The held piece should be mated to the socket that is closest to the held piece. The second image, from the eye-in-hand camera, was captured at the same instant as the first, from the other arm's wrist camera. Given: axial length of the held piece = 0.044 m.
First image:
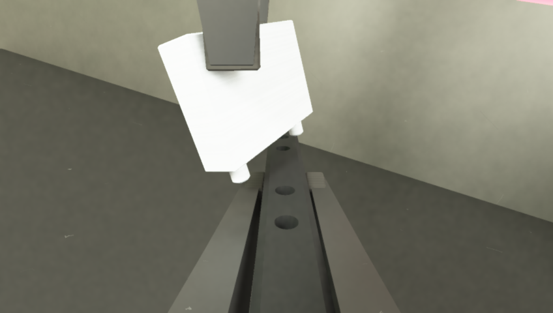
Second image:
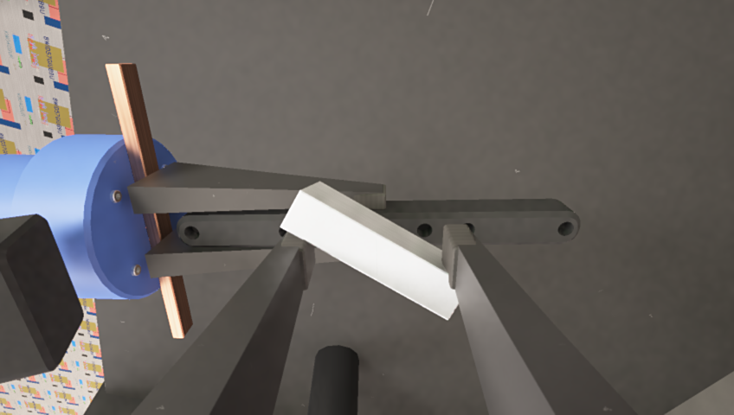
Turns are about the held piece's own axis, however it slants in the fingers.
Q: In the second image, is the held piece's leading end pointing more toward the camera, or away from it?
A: away

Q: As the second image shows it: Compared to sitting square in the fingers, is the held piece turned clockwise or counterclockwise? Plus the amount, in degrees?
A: clockwise, 31°
